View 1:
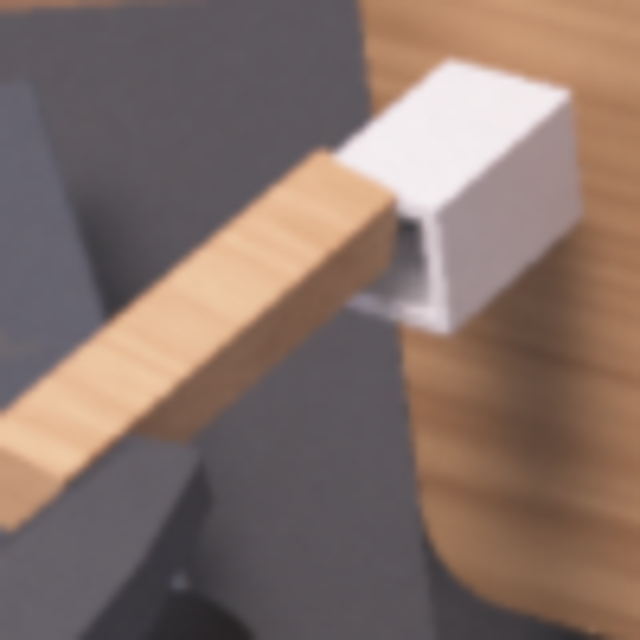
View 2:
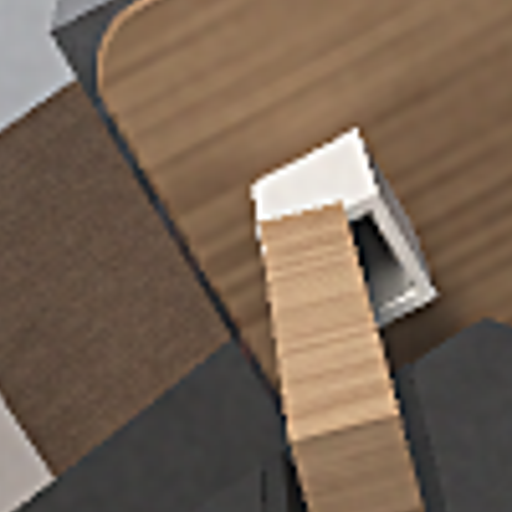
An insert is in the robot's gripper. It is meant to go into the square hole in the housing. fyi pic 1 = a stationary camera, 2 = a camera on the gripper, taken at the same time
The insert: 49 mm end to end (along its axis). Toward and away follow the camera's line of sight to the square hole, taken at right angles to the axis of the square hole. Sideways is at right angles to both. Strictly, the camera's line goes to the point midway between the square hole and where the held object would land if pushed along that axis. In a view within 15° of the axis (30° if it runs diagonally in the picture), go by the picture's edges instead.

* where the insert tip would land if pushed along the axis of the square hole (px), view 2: x=310, y=249
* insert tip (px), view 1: x=355, y=208
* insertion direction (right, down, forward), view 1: [0.48, -0.55, 0.68]
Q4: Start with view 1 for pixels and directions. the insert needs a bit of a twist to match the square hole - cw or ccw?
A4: ccw
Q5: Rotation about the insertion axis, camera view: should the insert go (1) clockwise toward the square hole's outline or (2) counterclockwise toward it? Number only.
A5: 2
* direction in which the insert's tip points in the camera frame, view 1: [0.48, -0.55, 0.68]
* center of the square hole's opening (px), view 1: x=381, y=255
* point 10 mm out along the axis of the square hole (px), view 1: x=315, y=312
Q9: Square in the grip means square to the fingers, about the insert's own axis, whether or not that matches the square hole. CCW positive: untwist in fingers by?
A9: +22°
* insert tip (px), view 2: x=311, y=249
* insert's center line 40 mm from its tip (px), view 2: x=347, y=426
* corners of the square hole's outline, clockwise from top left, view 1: x=330, y=196, x=420, y=221, x=431, y=314, x=342, y=289
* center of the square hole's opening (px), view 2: x=350, y=275
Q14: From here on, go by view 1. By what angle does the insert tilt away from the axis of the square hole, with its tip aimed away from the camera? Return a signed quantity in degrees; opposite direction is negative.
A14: 0
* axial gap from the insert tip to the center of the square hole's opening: 0.2 mm
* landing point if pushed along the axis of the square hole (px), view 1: x=356, y=207
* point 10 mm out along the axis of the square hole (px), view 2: x=359, y=313
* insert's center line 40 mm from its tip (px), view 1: x=80, y=442
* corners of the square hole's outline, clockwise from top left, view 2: x=284, y=259, x=370, y=213, x=415, y=290, x=330, y=335
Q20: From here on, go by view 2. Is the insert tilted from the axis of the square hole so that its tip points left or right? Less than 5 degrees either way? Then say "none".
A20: none
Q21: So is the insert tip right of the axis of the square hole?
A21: no
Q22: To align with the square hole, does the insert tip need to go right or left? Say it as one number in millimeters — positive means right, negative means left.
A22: +3.1
